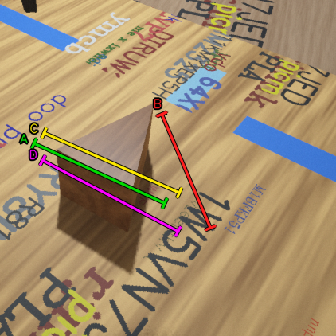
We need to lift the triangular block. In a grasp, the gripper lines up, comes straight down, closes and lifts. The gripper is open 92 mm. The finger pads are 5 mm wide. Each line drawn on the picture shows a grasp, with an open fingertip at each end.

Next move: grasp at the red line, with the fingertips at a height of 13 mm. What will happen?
The fingers miss it, and close on air.
